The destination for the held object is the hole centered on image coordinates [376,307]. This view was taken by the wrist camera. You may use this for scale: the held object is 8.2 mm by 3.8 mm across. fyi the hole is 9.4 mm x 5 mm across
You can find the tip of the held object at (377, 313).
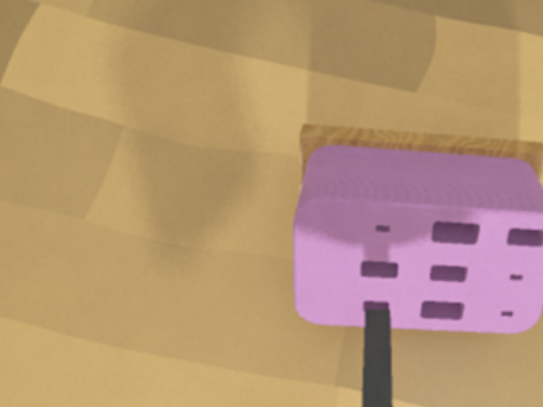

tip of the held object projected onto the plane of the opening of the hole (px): (377, 277)
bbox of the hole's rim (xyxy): [362, 301, 389, 313]
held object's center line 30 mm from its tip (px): (377, 385)
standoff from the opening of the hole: 19.6 mm
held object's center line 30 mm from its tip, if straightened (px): (377, 385)
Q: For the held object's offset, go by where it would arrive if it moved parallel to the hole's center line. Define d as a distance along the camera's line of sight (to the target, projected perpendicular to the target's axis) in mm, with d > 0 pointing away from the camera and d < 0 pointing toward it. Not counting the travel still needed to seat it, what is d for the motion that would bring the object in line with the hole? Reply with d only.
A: 13.5
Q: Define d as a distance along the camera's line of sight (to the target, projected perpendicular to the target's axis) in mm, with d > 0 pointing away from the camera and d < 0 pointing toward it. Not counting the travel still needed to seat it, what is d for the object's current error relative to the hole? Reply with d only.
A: -13.5
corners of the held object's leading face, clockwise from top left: (364, 309), (390, 309), (390, 318), (364, 318)
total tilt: 0 degrees
